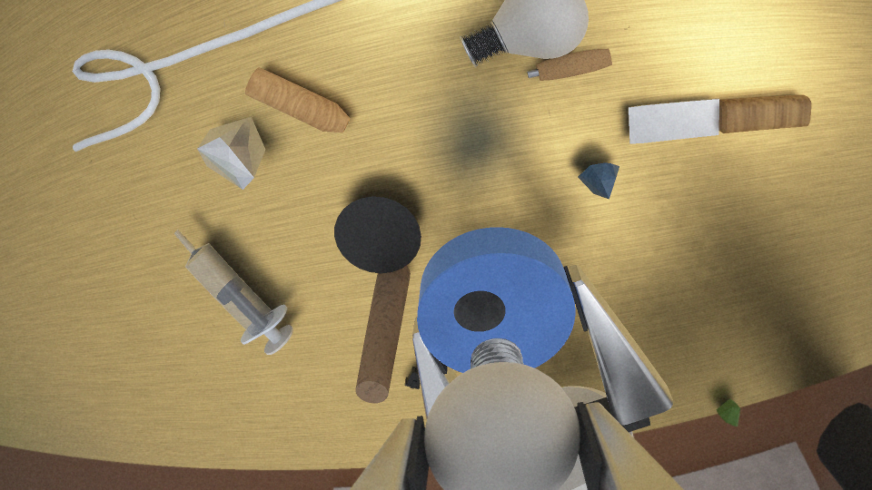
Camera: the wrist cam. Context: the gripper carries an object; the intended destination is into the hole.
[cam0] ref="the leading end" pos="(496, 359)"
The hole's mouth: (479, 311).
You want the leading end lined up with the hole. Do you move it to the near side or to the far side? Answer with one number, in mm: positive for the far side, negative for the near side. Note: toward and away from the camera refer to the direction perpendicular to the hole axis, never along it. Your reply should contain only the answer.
-2
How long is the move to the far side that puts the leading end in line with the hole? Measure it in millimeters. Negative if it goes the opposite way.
-2
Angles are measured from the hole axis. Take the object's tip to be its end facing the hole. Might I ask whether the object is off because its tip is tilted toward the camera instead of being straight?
No
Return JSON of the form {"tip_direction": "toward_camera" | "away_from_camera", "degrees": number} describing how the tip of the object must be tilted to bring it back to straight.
{"tip_direction": "toward_camera", "degrees": 13}
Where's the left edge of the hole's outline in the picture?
(453, 313)
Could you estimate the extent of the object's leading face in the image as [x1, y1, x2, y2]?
[472, 338, 520, 379]
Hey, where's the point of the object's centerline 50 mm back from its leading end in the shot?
(504, 466)
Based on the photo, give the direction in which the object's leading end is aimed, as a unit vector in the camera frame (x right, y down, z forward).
[0.07, -0.30, 0.95]
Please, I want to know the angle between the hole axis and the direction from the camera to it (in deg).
38°
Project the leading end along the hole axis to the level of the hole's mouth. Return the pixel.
(492, 315)
